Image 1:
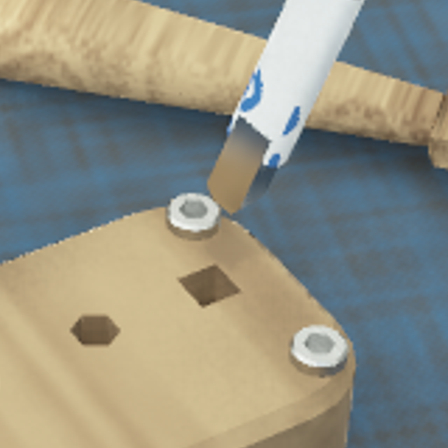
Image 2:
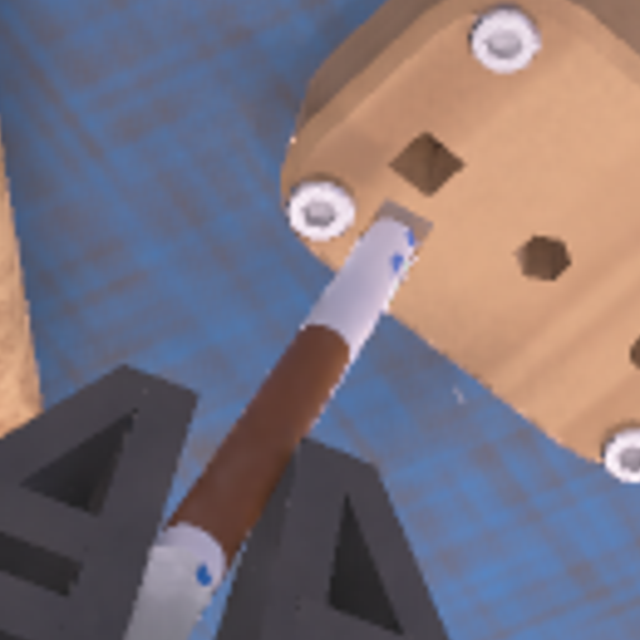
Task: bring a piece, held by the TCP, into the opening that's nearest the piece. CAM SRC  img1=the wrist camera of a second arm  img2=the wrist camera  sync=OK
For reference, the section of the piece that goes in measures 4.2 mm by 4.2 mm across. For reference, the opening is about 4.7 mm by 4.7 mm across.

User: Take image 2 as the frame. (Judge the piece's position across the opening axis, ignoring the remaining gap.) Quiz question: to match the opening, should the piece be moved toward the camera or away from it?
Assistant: Away from it
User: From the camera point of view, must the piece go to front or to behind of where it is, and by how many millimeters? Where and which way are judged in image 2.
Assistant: To behind, 1 mm
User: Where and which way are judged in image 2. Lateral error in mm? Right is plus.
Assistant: -1 mm
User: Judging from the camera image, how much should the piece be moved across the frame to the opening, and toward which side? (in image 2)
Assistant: 1 mm toward the right
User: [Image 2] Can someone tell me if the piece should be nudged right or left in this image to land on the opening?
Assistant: It should be nudged right.
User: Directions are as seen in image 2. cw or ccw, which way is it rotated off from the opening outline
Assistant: ccw
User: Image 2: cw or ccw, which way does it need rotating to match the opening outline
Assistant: cw
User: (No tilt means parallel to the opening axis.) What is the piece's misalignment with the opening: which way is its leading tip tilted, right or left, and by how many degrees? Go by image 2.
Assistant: Right, 7.8 degrees
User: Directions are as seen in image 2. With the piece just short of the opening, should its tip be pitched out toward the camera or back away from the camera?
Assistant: Out toward the camera
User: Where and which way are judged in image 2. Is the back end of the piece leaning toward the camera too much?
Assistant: Yes
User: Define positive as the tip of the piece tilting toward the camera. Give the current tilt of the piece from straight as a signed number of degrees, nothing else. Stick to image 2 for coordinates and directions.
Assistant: -14.5
